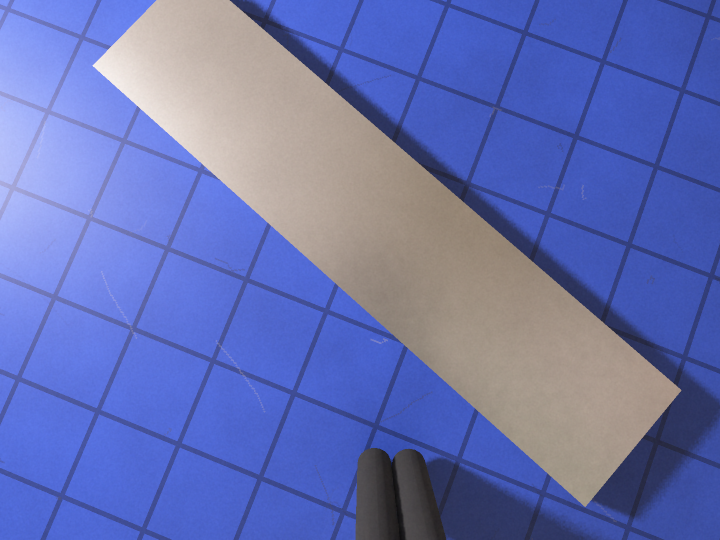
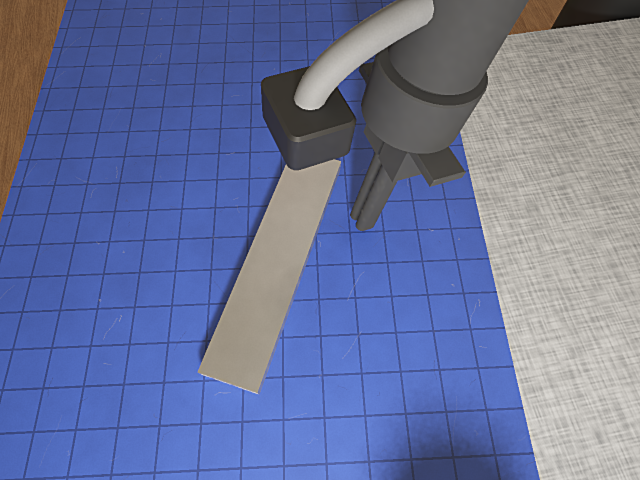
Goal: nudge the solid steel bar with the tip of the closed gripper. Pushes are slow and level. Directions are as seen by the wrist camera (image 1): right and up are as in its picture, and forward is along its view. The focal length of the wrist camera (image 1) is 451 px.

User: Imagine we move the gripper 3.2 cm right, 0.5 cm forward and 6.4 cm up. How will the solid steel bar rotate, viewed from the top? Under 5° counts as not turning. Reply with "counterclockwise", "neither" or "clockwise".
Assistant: counterclockwise
